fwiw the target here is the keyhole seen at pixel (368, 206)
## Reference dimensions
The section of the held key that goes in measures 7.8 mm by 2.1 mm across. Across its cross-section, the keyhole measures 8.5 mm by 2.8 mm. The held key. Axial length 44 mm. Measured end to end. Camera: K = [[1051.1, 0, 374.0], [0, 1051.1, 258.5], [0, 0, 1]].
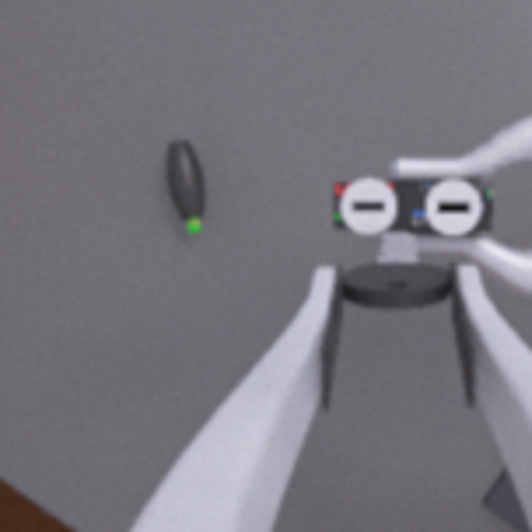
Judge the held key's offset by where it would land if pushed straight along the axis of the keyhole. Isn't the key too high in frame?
No
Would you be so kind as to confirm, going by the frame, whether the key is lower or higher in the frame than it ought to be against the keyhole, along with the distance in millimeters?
Lower, 6 mm
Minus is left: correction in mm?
-7 mm
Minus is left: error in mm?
7 mm
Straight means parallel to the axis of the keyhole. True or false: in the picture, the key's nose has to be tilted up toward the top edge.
False
